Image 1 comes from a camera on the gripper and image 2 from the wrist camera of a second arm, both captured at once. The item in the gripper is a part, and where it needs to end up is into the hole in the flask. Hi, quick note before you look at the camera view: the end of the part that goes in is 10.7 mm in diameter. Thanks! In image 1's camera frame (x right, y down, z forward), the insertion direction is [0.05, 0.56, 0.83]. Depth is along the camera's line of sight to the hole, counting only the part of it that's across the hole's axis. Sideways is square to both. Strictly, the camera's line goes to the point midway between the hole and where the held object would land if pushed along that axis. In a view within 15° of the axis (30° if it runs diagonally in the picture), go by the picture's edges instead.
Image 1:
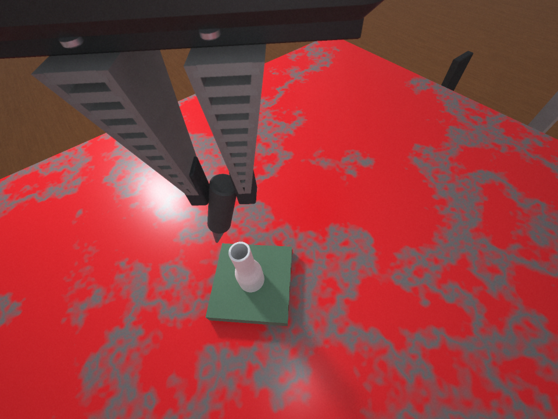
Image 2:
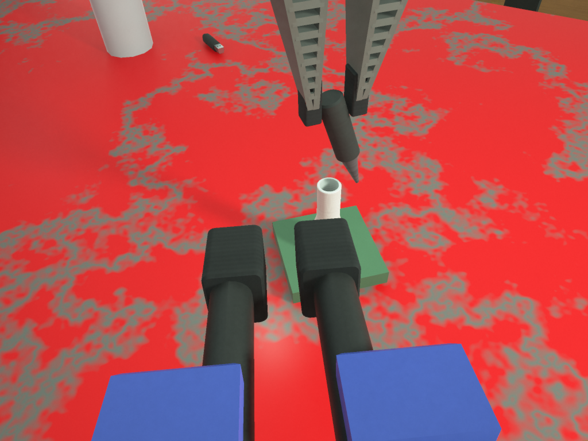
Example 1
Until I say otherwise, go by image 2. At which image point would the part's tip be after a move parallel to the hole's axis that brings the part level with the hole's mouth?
(356, 185)
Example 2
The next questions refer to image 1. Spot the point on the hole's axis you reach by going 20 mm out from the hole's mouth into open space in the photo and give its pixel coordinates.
(233, 237)
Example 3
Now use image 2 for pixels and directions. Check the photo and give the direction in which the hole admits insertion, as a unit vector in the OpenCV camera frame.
[0.03, 0.69, 0.72]
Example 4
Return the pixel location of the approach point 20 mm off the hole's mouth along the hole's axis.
(329, 158)
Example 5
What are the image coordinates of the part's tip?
(357, 181)
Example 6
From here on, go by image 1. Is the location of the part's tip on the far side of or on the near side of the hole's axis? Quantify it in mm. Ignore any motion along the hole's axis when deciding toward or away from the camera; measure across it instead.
13 mm to the far side
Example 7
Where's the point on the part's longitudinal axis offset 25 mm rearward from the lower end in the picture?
(219, 223)
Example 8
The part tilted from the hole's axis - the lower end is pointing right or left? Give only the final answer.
left
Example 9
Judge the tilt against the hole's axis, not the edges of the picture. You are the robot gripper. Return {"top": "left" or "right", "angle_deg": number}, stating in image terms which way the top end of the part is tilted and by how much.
{"top": "right", "angle_deg": 15}
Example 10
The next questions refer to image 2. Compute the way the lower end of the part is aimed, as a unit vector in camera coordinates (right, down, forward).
[0.32, 0.59, 0.74]
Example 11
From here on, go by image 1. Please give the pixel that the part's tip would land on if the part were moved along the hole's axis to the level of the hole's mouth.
(218, 243)
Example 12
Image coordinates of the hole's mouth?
(239, 251)
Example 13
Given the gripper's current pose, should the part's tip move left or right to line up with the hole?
right
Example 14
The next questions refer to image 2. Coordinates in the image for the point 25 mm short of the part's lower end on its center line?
(347, 152)
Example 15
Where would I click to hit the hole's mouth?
(329, 184)
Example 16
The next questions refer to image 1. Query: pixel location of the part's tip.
(216, 241)
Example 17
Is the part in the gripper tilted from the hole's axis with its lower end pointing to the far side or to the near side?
far side
